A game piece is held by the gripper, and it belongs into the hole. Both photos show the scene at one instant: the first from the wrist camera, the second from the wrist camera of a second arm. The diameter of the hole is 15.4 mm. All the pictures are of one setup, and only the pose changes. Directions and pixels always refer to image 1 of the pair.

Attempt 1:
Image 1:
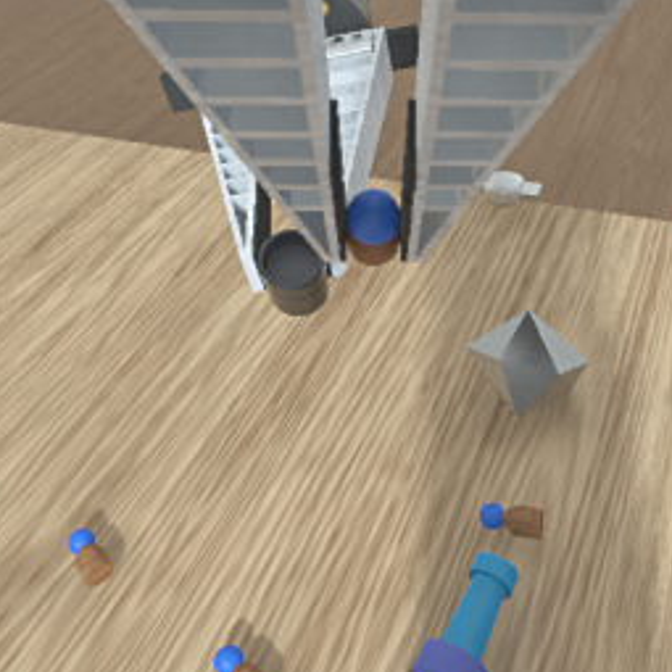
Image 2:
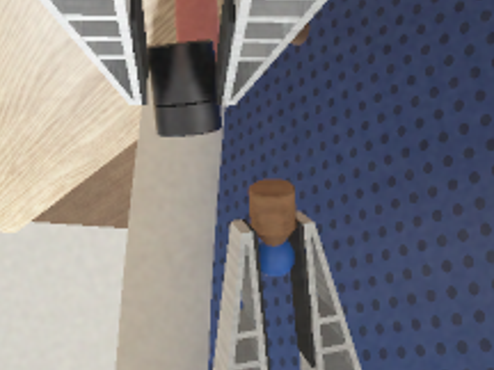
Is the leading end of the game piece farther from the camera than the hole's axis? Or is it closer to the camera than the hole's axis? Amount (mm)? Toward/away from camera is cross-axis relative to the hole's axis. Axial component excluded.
closer, 6.5 mm

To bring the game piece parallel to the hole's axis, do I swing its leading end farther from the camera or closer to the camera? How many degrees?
closer, 11 degrees
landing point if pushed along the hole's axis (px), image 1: (373, 269)
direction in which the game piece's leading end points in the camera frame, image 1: [-0.04, 0.16, 0.99]

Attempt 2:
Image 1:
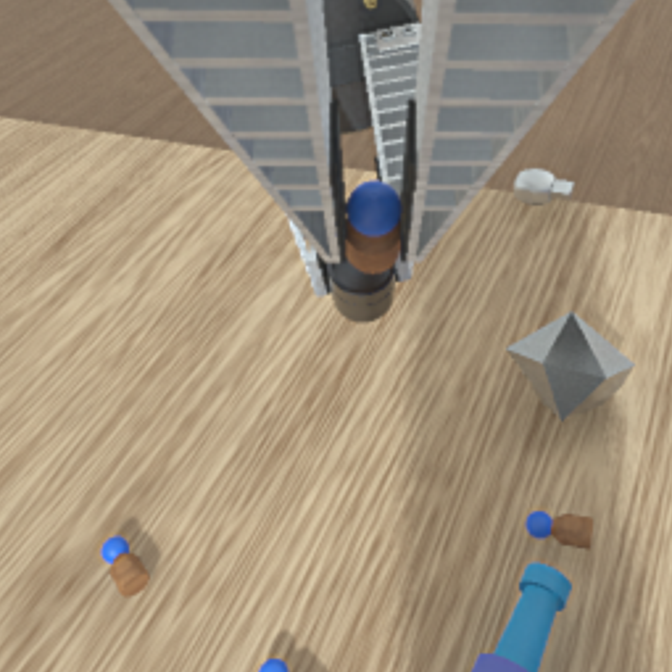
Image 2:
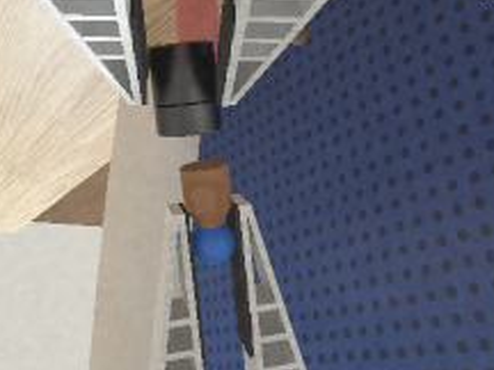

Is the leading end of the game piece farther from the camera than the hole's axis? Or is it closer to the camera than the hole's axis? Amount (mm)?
closer, 0.3 mm

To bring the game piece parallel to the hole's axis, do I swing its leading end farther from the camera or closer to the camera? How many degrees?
0 degrees
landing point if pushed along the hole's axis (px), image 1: (372, 263)
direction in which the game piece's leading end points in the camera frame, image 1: [-0.05, 0.34, 0.94]

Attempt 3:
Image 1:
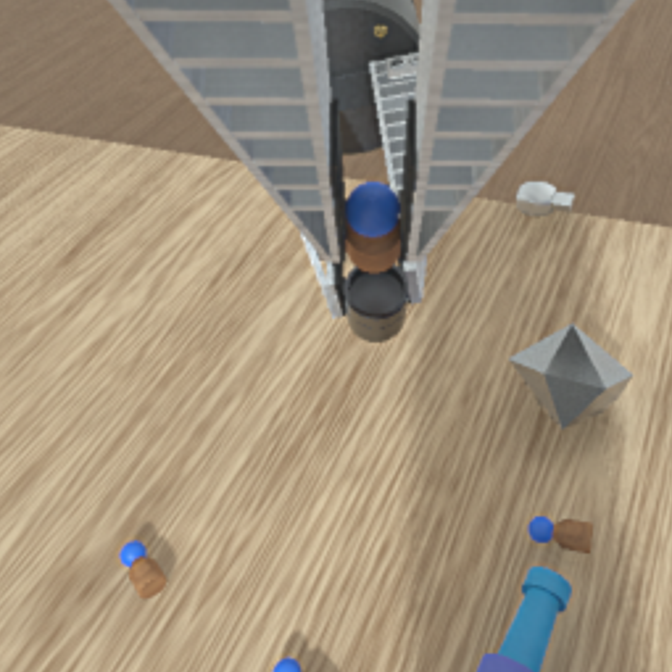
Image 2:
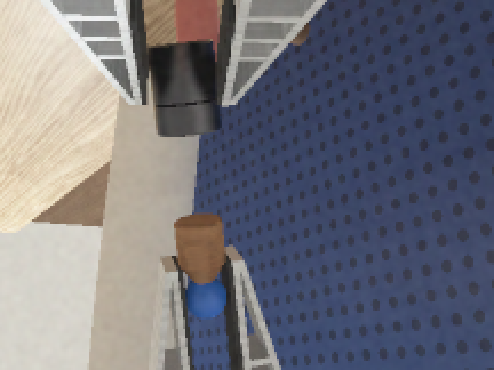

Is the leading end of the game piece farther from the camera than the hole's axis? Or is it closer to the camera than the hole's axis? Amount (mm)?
farther, 1.6 mm

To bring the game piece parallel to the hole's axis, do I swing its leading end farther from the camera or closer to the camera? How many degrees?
closer, 1 degree
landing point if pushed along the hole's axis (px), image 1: (373, 282)
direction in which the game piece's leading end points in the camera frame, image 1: [-0.03, 0.32, 0.95]

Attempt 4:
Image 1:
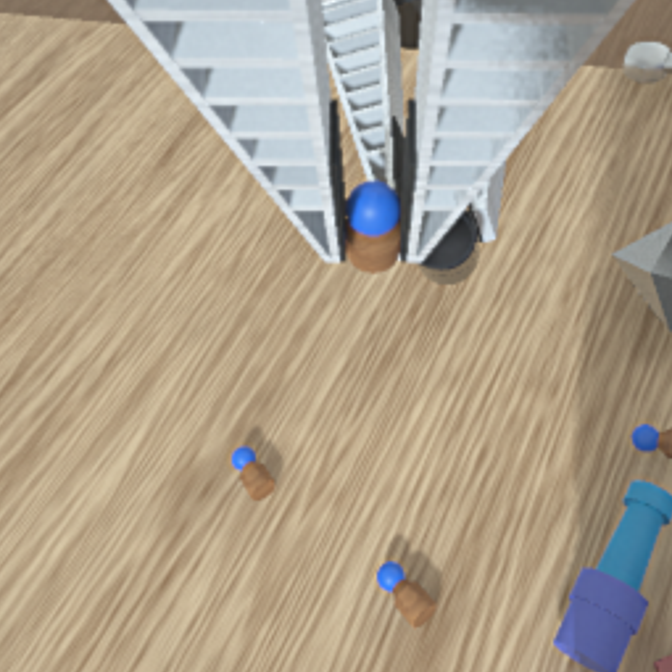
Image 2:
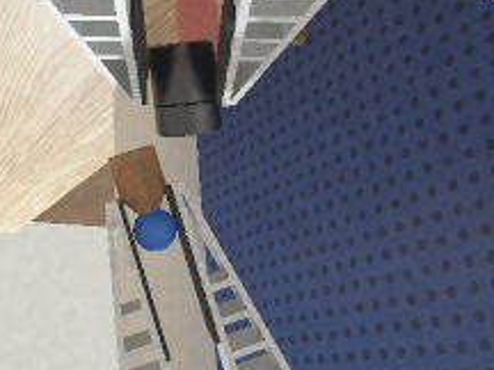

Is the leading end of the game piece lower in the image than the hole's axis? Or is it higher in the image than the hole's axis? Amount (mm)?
lower, 3.9 mm

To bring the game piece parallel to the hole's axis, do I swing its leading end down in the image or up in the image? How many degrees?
up, 11 degrees
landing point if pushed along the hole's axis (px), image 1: (376, 251)
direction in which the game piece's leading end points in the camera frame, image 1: [-0.03, 0.34, 0.94]

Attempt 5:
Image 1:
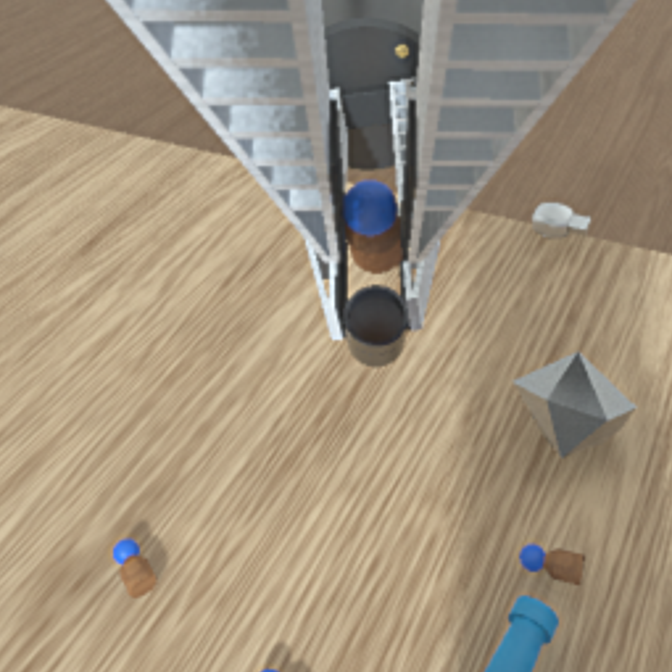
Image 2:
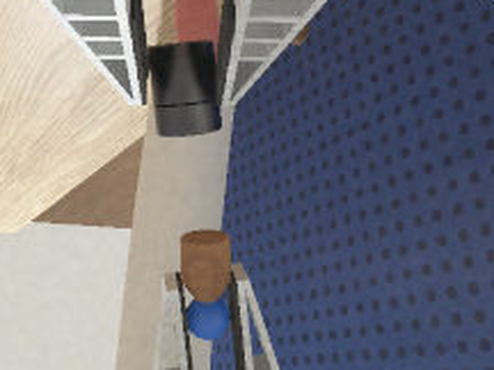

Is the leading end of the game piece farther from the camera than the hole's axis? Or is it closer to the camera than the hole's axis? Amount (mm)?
farther, 8.0 mm

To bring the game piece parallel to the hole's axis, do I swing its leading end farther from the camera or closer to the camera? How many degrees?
0 degrees
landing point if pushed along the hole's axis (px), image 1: (377, 287)
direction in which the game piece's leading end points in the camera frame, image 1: [0.04, 0.35, 0.94]

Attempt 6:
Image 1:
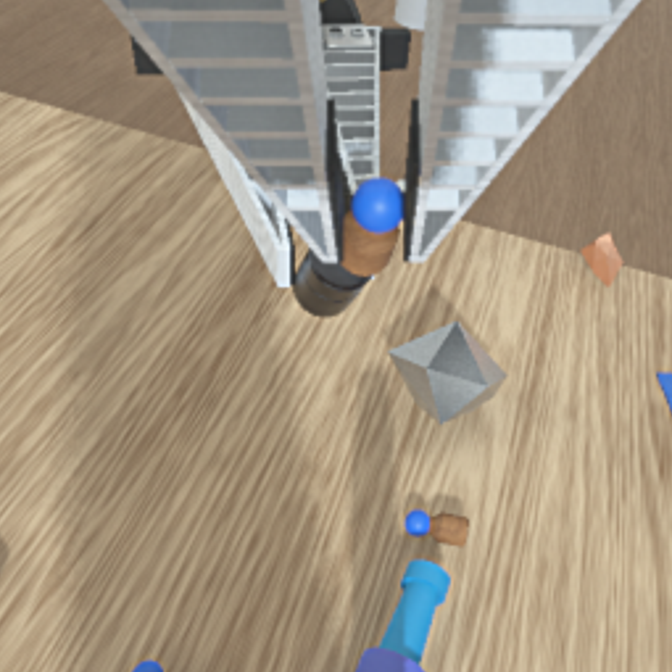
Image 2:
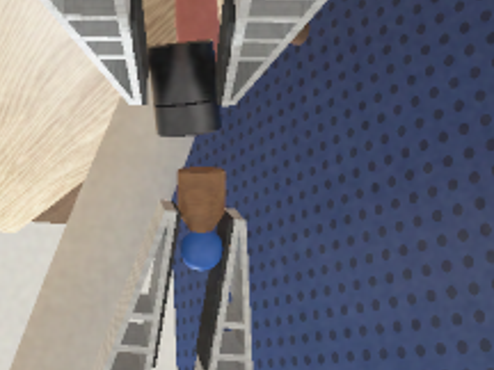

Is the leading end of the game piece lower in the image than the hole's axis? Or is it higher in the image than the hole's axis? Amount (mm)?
lower, 2.6 mm

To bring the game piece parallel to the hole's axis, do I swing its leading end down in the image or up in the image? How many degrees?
up, 5 degrees
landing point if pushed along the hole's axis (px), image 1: (352, 268)
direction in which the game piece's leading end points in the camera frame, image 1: [-0.19, 0.41, 0.89]
